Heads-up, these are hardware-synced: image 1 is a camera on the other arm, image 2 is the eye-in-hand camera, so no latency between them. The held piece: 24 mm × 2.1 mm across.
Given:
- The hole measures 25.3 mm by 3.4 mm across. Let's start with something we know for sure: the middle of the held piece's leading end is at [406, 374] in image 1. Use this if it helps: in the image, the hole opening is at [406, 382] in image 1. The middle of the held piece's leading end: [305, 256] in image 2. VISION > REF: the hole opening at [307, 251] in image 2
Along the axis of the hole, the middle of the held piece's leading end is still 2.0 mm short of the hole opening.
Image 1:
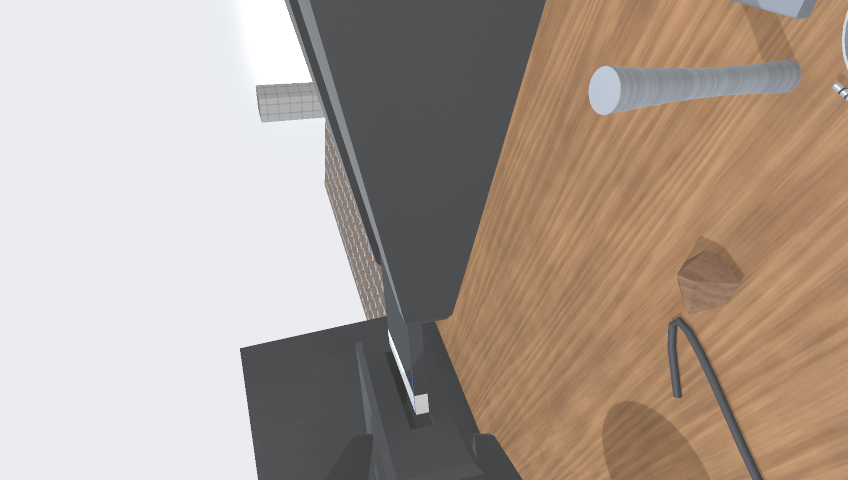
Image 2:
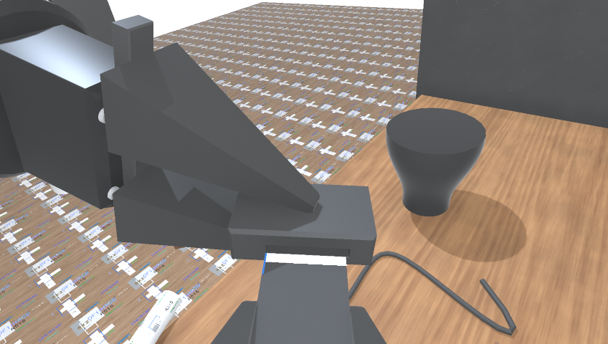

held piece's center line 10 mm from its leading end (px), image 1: [401, 323]
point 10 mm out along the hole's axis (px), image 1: [401, 332]
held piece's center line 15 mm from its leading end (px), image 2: [303, 300]
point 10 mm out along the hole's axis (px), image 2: [306, 278]
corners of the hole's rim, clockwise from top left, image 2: [265, 245], [350, 249], [348, 257], [266, 253]
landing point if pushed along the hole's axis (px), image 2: [305, 251]
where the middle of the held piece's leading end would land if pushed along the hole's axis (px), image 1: [407, 384]
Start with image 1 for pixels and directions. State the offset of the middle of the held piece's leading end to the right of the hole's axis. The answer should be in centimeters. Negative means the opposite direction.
0.03
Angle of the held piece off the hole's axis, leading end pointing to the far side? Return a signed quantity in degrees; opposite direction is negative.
0
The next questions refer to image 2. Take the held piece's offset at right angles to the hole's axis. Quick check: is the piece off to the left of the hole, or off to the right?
It's off to the left.
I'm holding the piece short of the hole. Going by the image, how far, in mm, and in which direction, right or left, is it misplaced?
0.6 mm, left
